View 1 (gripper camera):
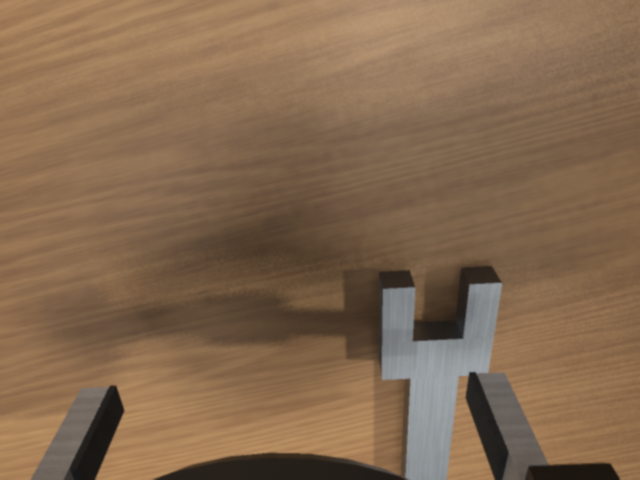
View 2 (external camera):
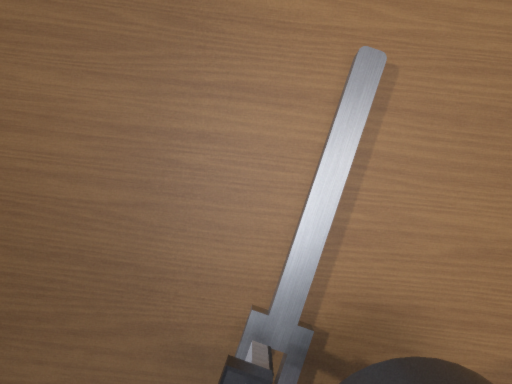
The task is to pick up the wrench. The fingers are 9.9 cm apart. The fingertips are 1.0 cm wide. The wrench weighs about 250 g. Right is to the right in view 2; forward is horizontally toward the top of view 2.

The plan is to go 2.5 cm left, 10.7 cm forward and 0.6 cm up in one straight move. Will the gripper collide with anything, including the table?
No
